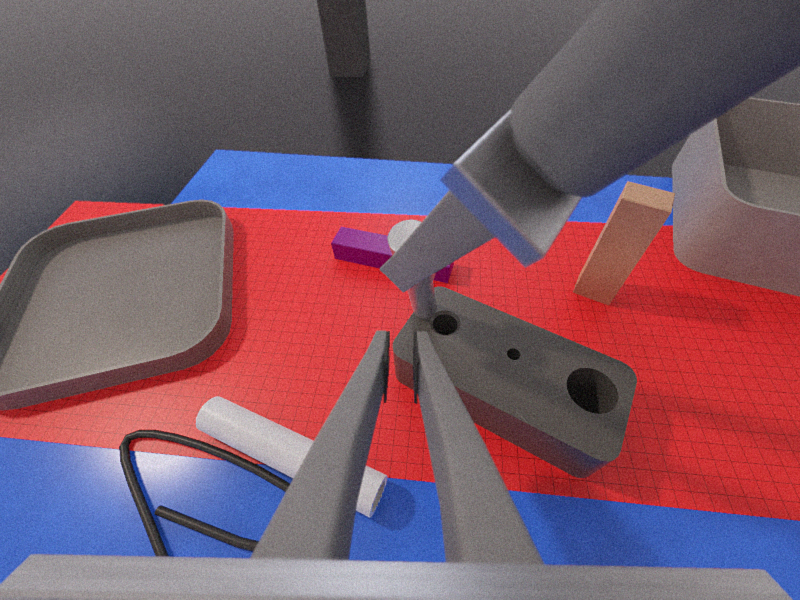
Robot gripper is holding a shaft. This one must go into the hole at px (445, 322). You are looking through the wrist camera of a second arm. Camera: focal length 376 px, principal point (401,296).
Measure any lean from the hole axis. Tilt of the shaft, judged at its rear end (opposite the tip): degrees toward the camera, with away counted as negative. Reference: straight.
9.9°
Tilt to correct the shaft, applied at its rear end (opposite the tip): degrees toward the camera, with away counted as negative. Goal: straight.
-9.9°
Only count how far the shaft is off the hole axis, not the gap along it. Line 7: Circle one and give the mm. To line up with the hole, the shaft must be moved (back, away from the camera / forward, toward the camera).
Forward, toward the camera, 9 mm
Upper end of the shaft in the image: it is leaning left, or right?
left
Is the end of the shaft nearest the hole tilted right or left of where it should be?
right
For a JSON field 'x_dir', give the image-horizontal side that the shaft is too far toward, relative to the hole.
left
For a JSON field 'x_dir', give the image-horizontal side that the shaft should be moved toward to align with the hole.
right
